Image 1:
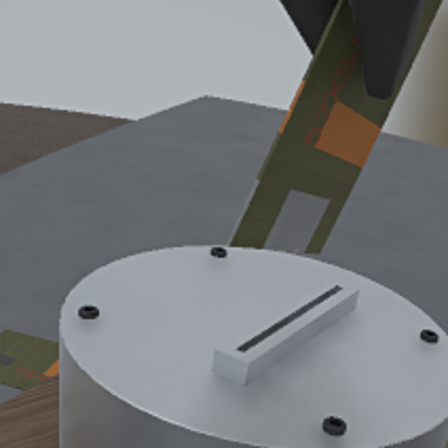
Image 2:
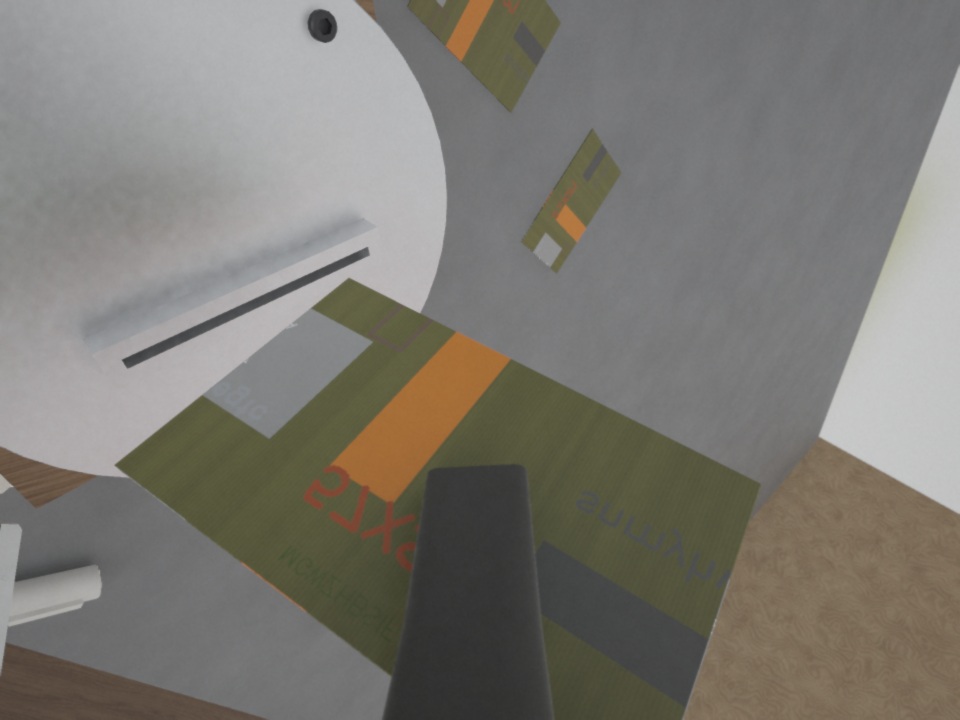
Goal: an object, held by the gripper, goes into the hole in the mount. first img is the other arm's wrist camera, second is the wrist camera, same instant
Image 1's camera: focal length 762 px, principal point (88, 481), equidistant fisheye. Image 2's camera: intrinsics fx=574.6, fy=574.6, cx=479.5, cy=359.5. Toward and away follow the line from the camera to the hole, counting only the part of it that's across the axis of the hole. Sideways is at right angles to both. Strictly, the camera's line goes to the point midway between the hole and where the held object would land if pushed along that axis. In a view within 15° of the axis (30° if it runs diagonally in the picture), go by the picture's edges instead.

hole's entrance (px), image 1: (295, 315)
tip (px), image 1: (278, 250)
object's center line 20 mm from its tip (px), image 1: (313, 177)
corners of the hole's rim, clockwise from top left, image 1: (235, 349), (336, 285), (343, 288), (243, 352)
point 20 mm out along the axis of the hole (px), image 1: (307, 245)
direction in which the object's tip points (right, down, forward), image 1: [-0.35, 0.78, 0.52]
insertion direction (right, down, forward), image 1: [-0.02, 0.77, 0.64]
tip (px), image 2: (249, 358)
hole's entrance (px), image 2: (259, 301)
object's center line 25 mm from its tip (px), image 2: (356, 422)
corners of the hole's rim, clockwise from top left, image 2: (121, 359), (368, 246), (370, 255), (127, 369)
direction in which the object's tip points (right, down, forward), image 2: [-0.85, -0.43, 0.31]
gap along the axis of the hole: 20 mm
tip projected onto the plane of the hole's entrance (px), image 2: (208, 311)
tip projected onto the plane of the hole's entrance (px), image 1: (267, 322)
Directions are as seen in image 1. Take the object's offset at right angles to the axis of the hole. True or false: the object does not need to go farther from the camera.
False
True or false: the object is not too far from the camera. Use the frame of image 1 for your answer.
True
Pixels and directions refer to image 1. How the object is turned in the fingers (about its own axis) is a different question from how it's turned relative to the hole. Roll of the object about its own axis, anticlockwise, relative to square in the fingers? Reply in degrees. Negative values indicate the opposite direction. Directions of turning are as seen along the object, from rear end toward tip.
+2
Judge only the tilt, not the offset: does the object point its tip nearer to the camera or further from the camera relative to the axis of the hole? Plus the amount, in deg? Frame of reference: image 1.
12° nearer
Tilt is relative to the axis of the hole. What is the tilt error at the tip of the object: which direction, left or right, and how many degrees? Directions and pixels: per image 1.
Left, 17°
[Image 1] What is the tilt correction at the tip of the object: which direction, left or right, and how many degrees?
Right, 17°
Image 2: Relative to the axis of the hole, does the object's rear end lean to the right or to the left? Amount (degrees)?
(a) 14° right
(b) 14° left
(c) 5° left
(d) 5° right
a
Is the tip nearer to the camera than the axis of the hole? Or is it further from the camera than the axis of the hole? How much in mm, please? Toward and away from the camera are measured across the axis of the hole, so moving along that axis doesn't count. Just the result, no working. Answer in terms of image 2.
6 mm nearer
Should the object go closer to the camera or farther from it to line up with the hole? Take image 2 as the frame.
Farther
